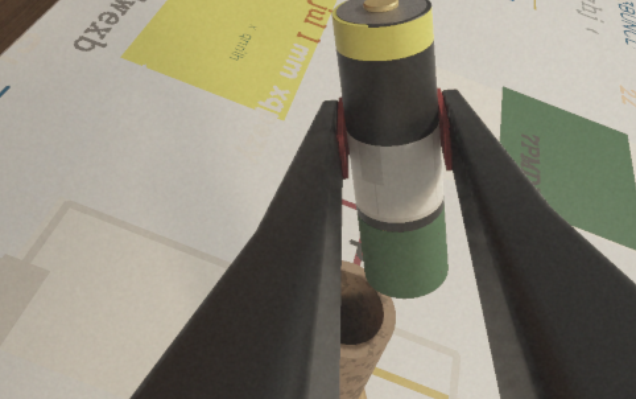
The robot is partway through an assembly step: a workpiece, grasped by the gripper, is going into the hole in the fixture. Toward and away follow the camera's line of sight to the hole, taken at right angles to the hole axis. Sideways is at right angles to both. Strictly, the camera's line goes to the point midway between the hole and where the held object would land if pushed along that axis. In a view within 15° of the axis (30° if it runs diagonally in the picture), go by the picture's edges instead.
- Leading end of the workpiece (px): (406, 269)
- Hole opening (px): (343, 305)
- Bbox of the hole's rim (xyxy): [302, 270, 383, 344]
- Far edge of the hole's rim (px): (358, 275)
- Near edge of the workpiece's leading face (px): (393, 298)
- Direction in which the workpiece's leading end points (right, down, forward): [0.12, 0.91, 0.40]
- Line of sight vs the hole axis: 38 deg
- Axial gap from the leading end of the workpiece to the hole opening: 14.3 mm
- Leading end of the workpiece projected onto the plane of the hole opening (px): (389, 303)
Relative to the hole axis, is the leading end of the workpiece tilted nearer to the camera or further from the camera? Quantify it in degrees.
1 deg nearer
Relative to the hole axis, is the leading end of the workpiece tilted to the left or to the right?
Right
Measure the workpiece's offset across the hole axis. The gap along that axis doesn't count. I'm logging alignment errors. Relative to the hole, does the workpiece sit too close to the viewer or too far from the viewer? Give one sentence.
It sits too far from the viewer.
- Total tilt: 24 deg
